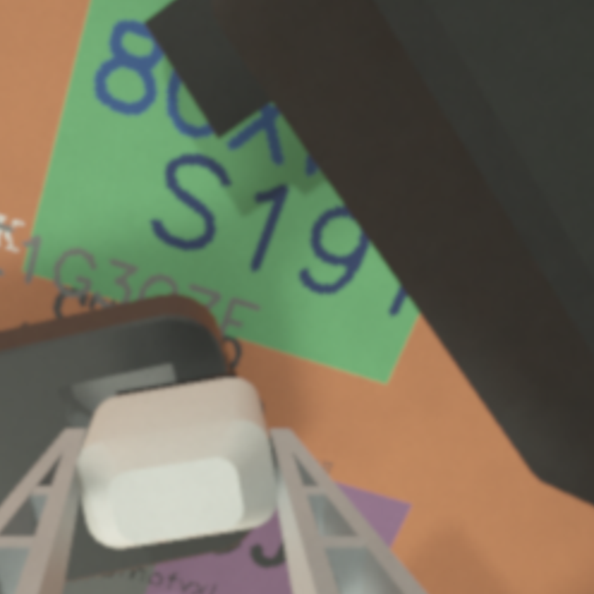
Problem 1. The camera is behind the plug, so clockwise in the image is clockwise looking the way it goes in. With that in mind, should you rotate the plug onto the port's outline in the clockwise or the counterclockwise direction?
Rotate it in the counterclockwise direction.

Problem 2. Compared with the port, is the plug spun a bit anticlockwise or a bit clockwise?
clockwise

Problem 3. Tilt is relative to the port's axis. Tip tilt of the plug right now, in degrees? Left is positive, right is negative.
-2°

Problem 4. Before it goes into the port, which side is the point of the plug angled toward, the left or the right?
It's angled toward the right.

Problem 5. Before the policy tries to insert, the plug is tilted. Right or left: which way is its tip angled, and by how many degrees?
Right, 2 degrees

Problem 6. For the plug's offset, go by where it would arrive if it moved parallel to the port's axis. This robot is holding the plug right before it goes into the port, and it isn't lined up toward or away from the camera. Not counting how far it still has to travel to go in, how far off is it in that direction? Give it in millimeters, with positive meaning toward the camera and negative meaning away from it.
+4.1 mm

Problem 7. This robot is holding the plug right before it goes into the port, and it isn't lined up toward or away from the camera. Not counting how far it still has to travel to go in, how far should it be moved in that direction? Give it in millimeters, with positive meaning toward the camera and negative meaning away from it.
-4.1 mm

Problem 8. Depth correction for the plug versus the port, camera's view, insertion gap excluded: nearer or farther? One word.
farther

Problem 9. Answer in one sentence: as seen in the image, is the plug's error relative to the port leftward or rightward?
Its error is rightward.

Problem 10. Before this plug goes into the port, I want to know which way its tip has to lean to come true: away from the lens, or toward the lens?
Toward the lens
